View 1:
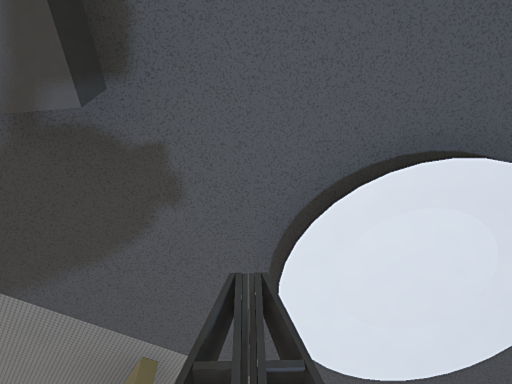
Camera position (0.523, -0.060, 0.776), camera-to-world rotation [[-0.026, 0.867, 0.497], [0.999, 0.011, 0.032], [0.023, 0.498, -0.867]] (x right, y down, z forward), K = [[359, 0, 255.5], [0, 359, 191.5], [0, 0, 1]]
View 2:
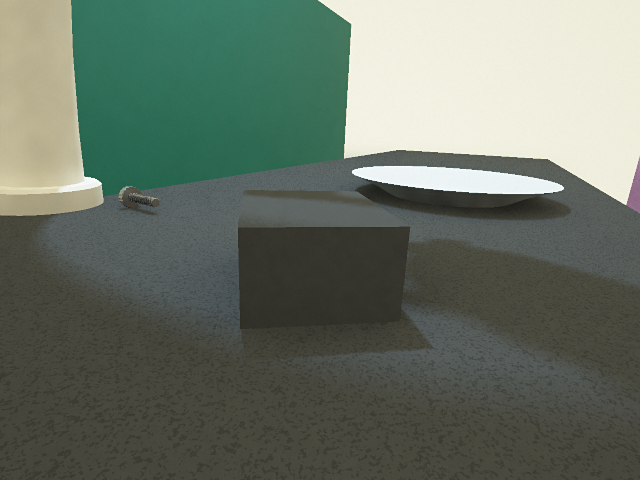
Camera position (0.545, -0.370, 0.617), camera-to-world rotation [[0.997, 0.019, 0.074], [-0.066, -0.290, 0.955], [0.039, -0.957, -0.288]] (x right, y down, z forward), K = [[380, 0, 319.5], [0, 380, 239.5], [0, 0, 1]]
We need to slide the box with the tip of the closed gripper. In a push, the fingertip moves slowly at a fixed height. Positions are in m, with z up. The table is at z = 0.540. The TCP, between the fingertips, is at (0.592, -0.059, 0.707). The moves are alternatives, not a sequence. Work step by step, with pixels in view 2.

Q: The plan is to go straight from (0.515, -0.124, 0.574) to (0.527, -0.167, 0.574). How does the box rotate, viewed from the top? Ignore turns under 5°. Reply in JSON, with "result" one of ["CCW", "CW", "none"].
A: Center of mass: (310, 246)
Path: (245, 192) to (257, 206)
Looking along the push, its line passes 0.020 m right of the center of mass.
Pushing on the right turns it counterclockwise.
Answer: {"result": "CCW"}

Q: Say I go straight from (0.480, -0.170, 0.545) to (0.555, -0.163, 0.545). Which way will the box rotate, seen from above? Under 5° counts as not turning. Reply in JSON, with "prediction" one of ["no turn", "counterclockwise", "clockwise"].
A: Center of mass: (310, 246)
Path: (172, 258) to (309, 255)
Looking along the push, its line passes 0.030 m left of the center of mass.
Pushing on the left turns it clockwise.
Answer: {"prediction": "clockwise"}

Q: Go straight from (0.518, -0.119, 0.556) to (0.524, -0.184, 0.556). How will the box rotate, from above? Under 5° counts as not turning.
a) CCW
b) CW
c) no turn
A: Center of mass: (310, 246)
Path: (251, 218) to (250, 249)
Looking along the push, its line passes 0.029 m right of the center of mass.
Pushing on the right turns it counterclockwise.
Answer: a
